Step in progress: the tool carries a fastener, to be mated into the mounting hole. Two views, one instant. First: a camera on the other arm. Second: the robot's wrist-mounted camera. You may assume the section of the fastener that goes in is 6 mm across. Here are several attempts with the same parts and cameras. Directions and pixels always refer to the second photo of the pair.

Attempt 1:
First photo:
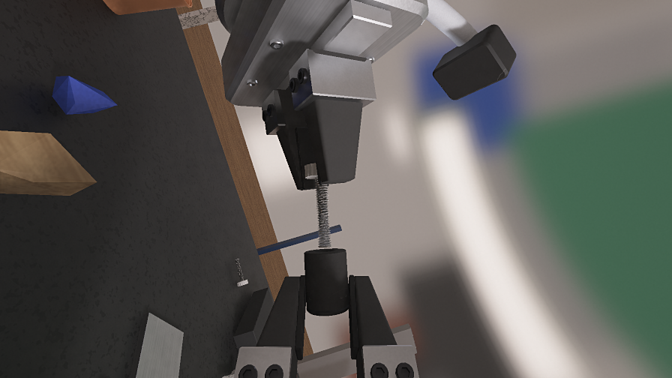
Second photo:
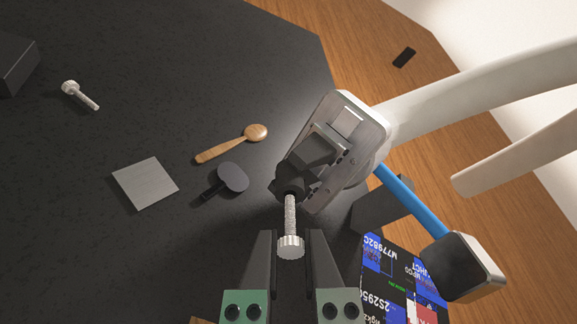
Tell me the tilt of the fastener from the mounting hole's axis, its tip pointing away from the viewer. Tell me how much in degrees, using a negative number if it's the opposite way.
0

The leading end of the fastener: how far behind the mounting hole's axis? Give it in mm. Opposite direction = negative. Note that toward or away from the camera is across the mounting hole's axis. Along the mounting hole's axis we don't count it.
0.0

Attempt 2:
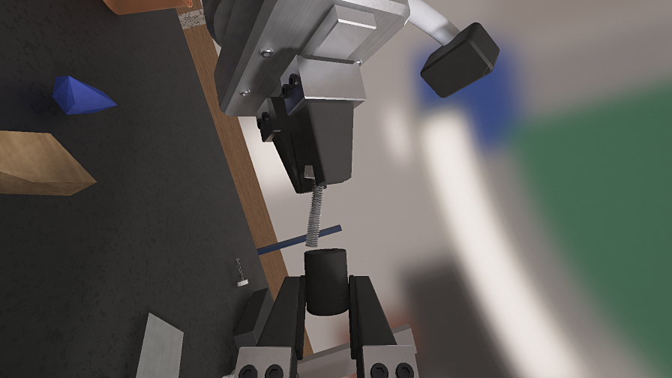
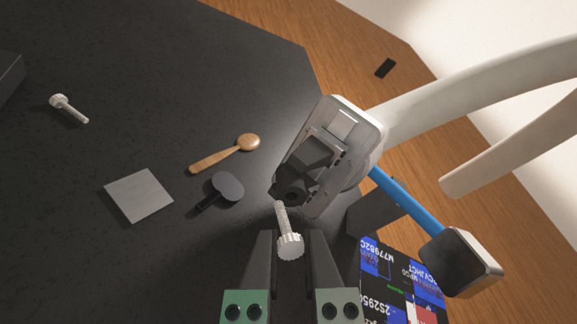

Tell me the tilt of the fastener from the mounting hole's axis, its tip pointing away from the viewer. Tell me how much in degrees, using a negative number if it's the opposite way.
6

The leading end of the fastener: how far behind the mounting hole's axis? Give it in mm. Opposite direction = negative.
2.3

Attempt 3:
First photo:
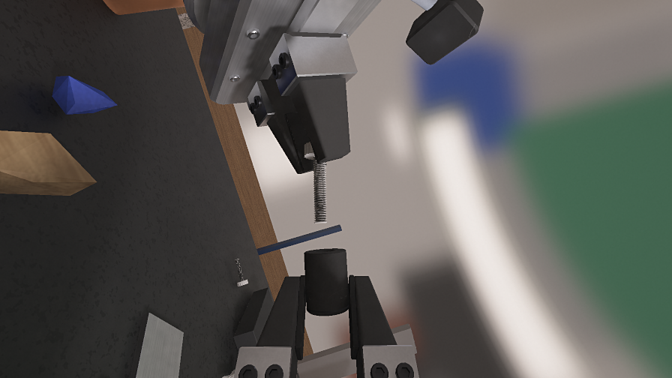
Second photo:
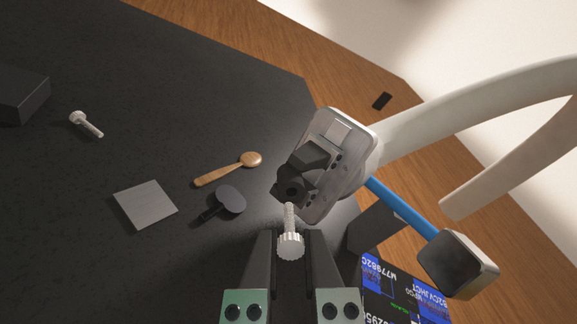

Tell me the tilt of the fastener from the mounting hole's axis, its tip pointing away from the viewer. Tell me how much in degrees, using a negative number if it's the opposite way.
4

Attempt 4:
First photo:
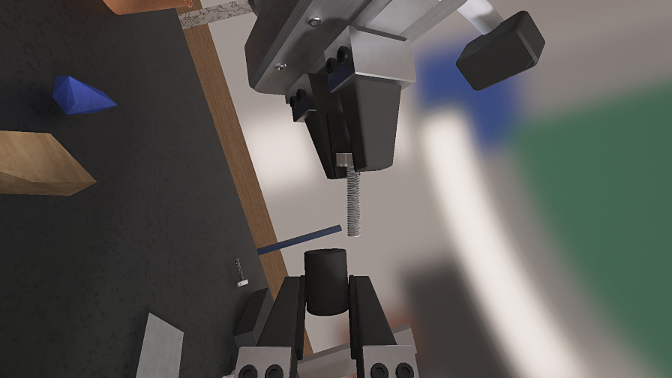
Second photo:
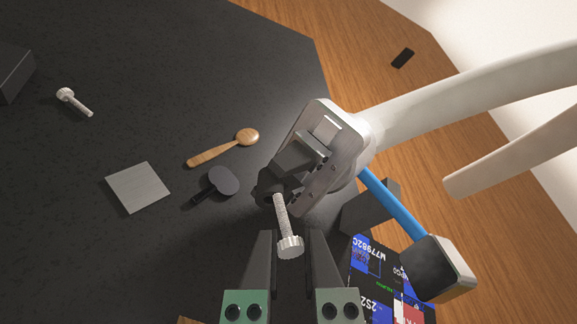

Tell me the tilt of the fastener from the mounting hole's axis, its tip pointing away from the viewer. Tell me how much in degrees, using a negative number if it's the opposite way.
-4

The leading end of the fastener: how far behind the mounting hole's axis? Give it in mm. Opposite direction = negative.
-12.2

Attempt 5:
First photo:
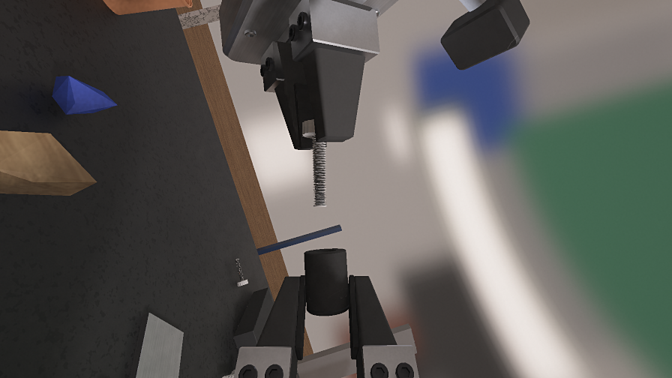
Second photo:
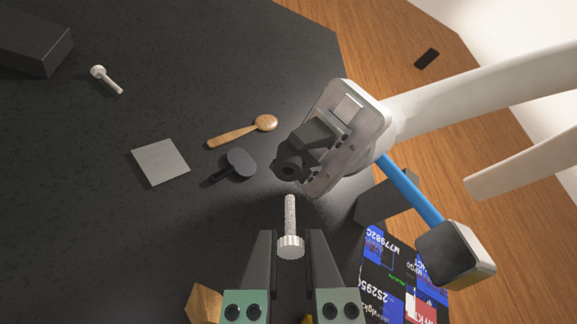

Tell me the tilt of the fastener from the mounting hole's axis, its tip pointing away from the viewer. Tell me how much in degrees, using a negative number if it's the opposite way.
1

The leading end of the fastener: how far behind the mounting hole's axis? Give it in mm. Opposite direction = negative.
2.5
